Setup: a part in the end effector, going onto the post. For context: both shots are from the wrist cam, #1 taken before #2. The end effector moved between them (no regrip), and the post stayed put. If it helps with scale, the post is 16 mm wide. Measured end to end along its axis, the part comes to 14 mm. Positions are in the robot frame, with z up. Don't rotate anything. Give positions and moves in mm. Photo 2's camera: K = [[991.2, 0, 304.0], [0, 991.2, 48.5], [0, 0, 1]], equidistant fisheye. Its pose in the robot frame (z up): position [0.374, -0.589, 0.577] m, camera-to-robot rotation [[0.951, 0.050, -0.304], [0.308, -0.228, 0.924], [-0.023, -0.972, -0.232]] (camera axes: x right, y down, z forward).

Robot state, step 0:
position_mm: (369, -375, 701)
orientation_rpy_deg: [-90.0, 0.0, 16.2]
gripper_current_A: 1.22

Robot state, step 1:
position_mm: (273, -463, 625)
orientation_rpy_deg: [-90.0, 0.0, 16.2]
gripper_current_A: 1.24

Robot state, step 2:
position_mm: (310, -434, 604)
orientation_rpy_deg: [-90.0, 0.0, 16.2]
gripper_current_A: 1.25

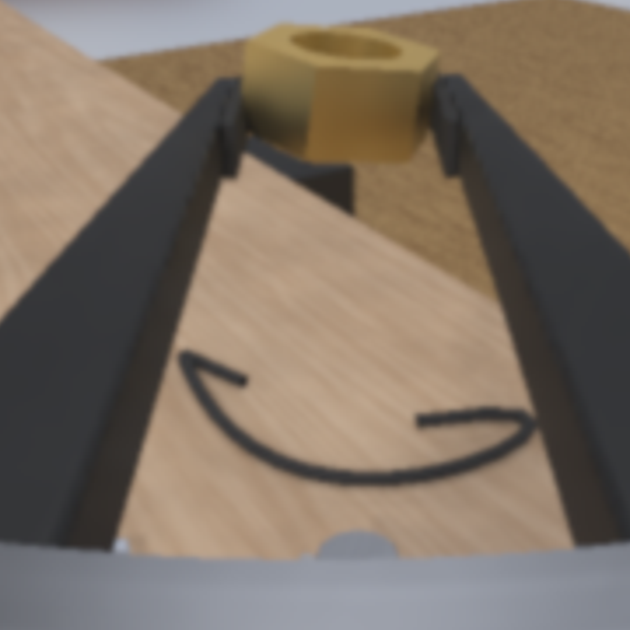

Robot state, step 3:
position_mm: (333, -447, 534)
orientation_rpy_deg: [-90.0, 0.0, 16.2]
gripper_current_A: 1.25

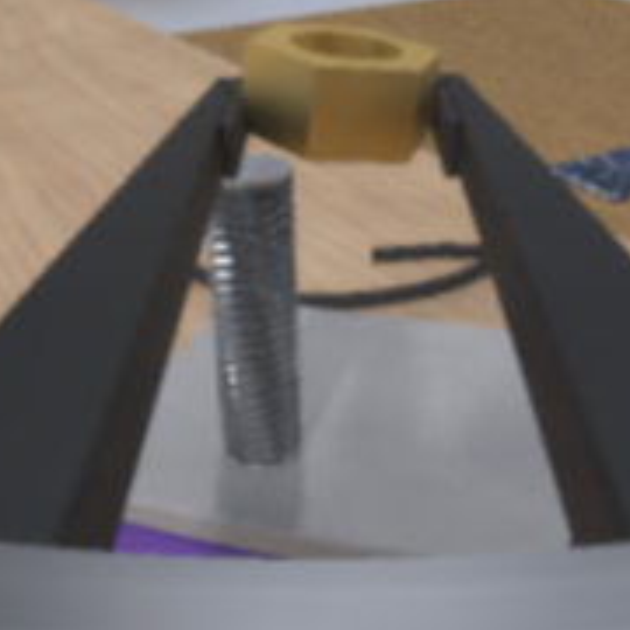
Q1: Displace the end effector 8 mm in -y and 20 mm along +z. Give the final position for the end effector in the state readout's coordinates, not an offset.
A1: (333, -455, 554)
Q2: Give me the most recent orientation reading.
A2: [-90.0, 0.0, 16.2]
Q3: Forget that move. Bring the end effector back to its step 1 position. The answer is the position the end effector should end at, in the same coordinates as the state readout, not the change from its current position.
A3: (273, -463, 625)
